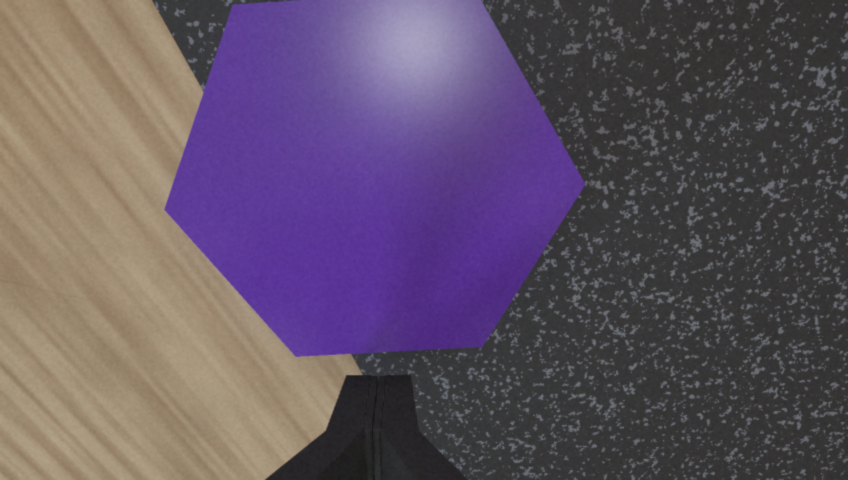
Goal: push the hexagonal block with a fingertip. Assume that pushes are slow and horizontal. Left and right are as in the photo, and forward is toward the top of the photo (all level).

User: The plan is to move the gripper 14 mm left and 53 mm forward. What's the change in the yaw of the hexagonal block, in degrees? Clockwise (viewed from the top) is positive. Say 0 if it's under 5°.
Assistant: 16
